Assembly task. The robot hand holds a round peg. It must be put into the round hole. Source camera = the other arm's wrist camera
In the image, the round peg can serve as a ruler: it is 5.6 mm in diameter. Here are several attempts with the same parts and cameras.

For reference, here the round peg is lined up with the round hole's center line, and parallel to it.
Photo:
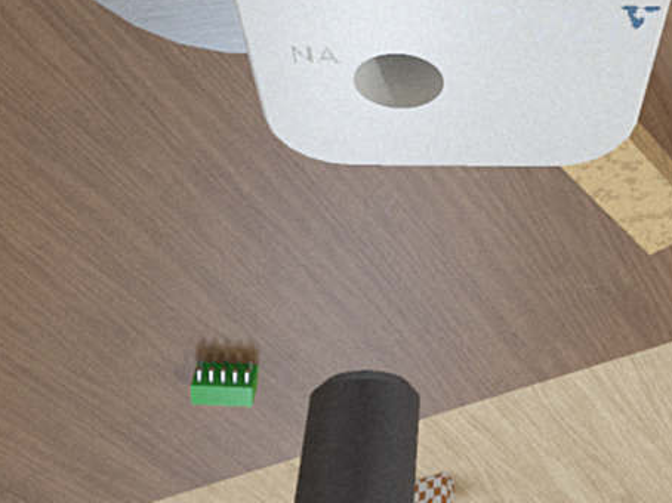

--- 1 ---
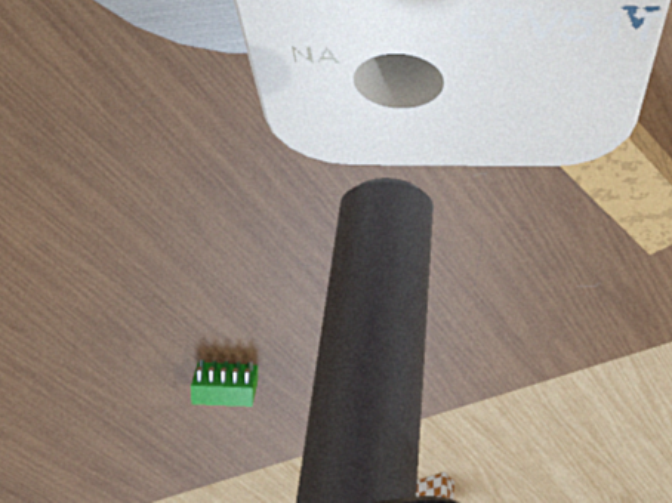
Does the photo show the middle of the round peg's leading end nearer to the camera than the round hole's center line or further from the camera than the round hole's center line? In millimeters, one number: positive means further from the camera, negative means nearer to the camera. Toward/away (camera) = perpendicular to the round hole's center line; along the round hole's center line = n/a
0
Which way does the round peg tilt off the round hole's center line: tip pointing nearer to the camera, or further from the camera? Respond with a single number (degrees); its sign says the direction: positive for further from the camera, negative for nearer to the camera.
0
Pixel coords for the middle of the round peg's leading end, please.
(388,196)

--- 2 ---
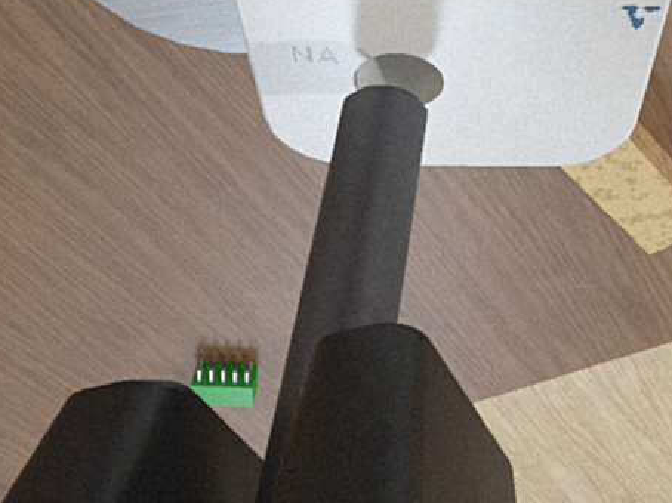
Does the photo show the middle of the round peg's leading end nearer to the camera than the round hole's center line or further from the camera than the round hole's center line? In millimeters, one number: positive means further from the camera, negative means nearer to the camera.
-1
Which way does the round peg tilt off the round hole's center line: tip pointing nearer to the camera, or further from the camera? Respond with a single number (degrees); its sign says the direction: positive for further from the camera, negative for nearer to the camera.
-10
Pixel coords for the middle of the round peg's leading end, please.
(387,100)

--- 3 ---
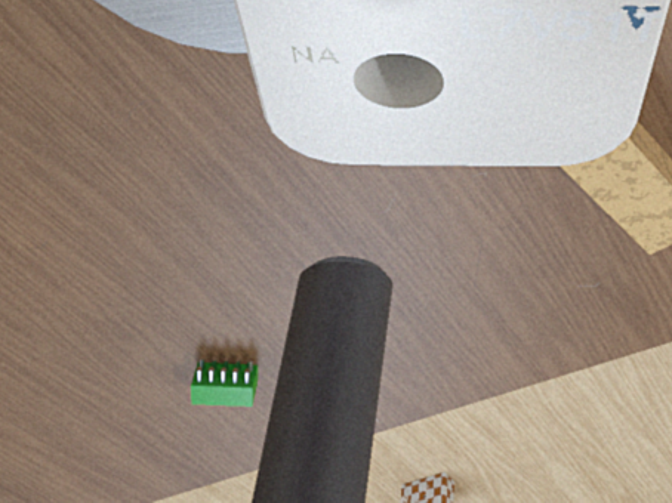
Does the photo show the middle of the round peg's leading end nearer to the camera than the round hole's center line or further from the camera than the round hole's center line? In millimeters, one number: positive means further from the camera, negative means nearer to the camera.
3
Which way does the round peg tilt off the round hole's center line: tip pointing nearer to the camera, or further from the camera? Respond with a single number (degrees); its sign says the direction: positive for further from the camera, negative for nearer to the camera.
-1
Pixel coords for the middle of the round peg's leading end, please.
(347,272)
